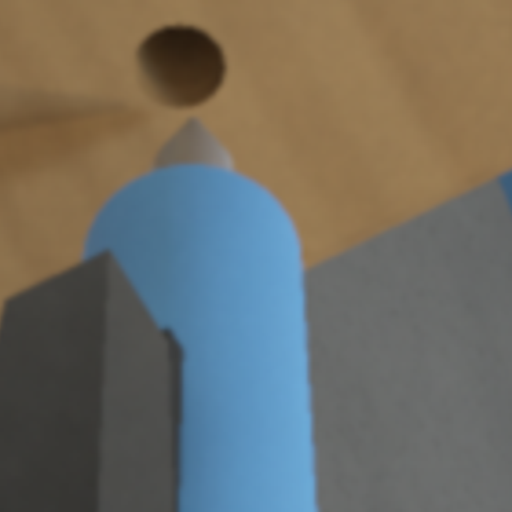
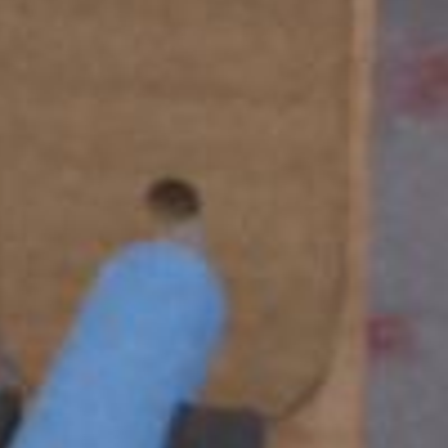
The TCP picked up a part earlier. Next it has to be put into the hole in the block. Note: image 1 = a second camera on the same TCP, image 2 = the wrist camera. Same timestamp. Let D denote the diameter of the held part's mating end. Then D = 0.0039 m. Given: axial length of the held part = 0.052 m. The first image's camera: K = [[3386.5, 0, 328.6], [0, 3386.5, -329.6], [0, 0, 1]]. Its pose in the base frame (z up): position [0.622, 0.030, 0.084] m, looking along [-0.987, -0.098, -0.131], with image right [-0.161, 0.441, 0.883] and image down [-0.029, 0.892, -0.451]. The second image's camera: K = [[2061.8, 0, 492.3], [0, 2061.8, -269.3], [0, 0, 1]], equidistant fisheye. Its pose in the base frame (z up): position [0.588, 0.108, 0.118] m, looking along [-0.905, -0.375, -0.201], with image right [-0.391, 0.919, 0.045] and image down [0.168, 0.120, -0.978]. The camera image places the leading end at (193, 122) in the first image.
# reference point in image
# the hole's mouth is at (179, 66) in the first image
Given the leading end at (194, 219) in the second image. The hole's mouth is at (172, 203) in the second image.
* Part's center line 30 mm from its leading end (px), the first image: (190, 422)
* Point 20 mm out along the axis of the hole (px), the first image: (172, 264)
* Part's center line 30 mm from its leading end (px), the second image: (119, 393)
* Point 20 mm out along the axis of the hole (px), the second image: (134, 317)
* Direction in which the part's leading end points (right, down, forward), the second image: [0.03, -0.17, 0.98]
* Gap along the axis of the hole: 2 mm
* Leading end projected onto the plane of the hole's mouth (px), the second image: (197, 208)
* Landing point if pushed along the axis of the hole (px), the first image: (193, 102)

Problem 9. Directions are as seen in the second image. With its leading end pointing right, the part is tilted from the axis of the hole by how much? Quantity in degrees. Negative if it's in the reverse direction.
3

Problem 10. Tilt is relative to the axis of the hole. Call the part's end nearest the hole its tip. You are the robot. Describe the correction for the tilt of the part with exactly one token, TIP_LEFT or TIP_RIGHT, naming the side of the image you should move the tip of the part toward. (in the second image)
TIP_LEFT

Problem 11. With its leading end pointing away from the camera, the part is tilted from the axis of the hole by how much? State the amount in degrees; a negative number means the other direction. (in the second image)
1

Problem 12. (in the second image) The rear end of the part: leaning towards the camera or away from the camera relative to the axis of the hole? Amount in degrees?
Towards, 1 degree

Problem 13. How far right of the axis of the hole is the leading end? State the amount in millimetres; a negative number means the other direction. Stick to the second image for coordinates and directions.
2

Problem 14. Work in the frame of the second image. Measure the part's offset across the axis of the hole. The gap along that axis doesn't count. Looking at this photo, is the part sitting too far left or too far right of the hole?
It's sitting too far right.
